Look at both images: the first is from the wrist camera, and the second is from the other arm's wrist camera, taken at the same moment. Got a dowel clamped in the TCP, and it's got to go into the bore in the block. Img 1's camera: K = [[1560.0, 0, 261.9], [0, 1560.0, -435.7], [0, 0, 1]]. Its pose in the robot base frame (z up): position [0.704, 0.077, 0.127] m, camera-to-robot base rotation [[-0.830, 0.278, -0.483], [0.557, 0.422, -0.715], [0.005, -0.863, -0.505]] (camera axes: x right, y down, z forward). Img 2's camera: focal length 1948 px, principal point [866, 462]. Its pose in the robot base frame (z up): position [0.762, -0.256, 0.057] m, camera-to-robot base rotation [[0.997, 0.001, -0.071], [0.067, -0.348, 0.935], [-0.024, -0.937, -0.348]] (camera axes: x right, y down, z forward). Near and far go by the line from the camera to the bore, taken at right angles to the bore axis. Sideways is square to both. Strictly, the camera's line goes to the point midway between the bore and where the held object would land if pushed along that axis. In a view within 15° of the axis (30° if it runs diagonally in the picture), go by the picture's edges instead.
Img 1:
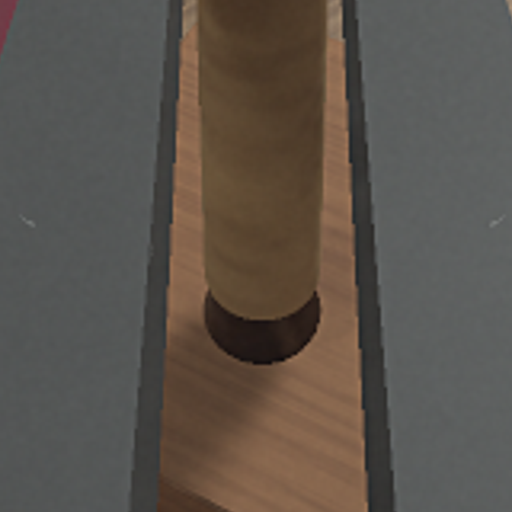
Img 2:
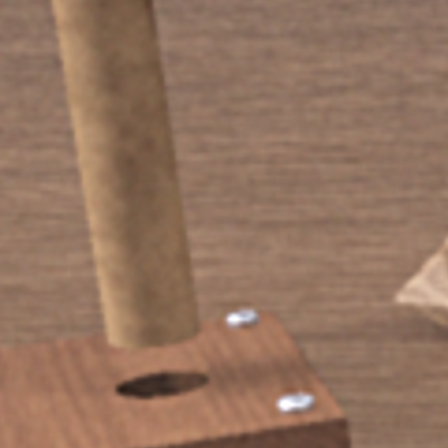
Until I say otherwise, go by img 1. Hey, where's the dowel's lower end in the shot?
[262, 266]
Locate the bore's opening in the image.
[262, 309]
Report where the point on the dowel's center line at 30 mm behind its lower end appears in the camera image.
[262, 63]
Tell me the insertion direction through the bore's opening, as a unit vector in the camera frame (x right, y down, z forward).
[0.00, 0.86, 0.51]
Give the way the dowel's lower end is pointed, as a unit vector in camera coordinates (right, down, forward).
[0.00, 0.86, 0.51]
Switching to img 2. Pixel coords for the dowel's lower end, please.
[155, 335]
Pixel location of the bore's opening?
[162, 384]
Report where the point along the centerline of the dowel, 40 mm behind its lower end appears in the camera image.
[109, 40]
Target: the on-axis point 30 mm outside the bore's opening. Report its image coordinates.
[128, 169]
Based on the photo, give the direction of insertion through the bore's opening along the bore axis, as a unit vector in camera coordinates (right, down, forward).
[0.02, 0.94, 0.35]
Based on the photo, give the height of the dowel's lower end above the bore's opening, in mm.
7 mm
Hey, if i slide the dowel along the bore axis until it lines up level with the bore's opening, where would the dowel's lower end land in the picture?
[162, 384]
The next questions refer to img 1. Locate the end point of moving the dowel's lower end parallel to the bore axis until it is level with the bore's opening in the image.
[262, 309]
